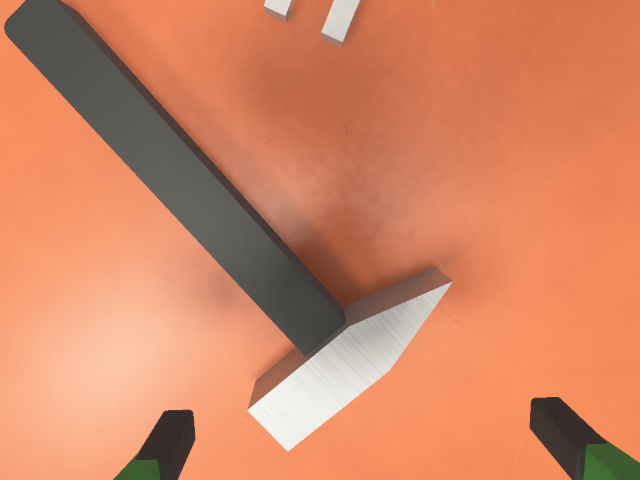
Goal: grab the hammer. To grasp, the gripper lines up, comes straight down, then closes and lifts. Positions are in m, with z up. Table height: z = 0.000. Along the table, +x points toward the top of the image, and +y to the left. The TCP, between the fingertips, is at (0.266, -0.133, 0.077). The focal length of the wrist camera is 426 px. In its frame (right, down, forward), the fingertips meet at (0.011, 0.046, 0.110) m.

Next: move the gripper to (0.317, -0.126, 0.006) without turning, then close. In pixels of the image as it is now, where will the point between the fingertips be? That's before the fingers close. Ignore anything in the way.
(329, 198)

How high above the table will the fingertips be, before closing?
0.006 m

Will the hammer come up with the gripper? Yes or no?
No

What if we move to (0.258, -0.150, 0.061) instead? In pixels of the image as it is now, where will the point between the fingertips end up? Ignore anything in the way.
(415, 410)

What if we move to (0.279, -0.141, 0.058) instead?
(382, 340)

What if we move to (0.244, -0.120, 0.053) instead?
(314, 437)

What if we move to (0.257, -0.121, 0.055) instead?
(316, 405)

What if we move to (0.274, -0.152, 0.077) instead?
(437, 387)

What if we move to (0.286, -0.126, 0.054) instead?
(332, 314)
